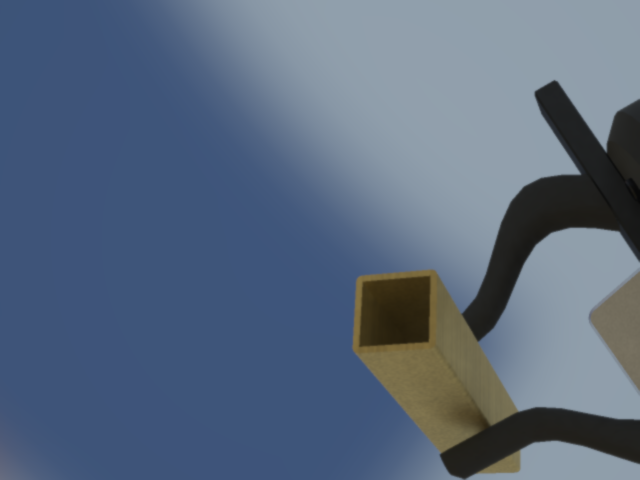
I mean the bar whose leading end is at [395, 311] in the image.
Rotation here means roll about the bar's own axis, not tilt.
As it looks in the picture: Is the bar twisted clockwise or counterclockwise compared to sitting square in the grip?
Clockwise
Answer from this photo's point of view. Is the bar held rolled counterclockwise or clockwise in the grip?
Clockwise
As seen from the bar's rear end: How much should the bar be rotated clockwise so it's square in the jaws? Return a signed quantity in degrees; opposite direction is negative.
26
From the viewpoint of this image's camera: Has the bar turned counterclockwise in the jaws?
No
